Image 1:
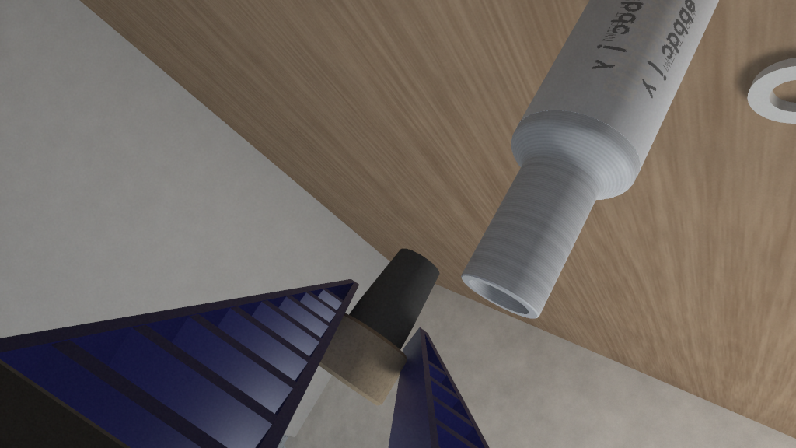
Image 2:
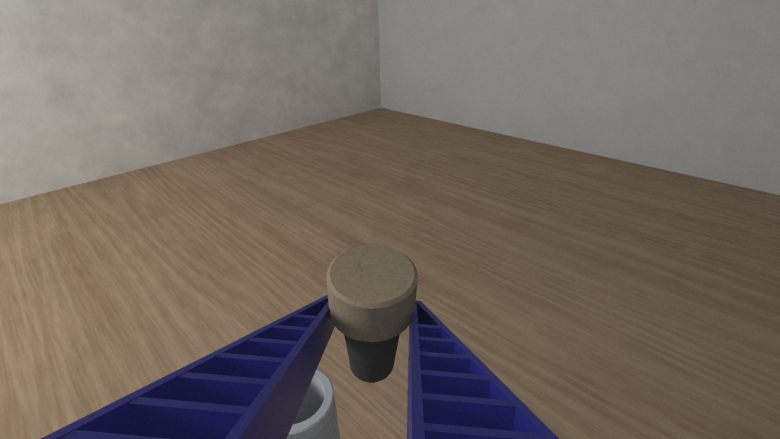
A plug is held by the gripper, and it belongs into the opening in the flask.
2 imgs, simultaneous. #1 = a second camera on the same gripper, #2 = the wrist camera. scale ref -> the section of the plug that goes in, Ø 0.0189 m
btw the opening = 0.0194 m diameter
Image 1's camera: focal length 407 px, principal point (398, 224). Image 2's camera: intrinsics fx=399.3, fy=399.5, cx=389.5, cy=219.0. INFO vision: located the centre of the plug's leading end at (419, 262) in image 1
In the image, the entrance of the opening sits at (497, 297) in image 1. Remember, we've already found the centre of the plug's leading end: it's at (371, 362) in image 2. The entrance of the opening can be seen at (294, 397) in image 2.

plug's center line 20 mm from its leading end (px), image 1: (386, 313)
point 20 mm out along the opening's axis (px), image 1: (466, 357)
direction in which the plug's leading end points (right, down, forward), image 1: [0.54, -0.77, 0.35]
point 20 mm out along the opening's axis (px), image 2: (285, 353)
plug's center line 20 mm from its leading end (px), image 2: (372, 325)
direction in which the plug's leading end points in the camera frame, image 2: [-0.03, 0.81, 0.58]
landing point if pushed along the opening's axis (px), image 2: (372, 364)
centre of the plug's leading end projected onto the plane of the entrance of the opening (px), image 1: (421, 259)
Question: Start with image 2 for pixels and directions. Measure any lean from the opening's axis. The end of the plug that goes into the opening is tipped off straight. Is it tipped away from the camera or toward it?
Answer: away
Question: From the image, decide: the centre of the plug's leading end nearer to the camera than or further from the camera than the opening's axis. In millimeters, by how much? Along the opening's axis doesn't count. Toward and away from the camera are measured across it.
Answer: 7 mm further
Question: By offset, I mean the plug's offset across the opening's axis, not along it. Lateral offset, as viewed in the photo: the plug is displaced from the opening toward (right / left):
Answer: Right
